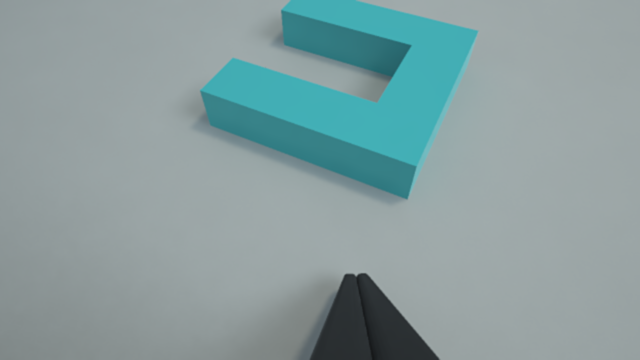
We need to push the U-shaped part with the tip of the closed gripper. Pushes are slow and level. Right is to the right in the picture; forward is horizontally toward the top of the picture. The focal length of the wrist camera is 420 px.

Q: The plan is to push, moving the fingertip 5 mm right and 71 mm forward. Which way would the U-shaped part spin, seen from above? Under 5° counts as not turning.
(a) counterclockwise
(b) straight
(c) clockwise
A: b

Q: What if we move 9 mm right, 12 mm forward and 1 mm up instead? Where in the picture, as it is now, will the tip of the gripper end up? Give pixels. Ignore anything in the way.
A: [384, 245]
